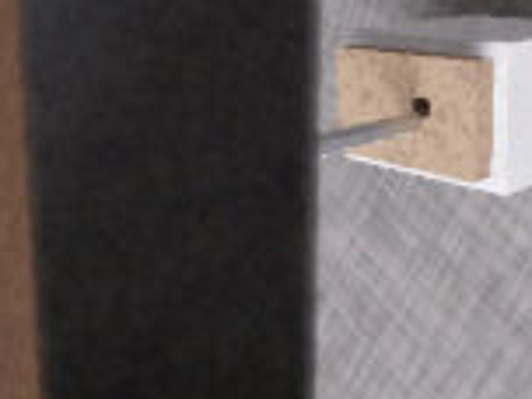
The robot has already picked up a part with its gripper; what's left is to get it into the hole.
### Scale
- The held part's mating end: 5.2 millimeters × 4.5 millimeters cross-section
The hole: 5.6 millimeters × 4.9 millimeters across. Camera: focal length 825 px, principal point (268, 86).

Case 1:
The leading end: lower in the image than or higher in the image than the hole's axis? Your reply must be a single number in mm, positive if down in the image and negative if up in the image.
3.2

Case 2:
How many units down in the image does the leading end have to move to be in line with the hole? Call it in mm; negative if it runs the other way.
-3.2

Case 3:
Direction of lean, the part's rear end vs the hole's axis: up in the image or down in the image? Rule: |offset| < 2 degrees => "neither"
neither

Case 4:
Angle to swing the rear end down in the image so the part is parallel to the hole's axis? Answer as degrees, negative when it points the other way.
0

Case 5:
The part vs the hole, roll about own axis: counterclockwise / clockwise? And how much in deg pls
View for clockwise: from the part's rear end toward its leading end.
Hard to tell from this view: probably between 40 degrees clockwise and 8 degrees counterclockwise. A closer look or another angle would help.

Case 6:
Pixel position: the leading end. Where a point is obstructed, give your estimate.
(415, 121)

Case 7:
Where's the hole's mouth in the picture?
(420, 106)

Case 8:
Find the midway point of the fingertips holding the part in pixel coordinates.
(248, 159)

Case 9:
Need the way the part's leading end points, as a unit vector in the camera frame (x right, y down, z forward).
[0.75, -0.13, 0.65]

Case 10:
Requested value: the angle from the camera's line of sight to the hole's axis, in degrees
40

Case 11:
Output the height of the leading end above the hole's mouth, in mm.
2.0

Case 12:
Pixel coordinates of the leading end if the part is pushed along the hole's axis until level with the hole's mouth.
(421, 120)
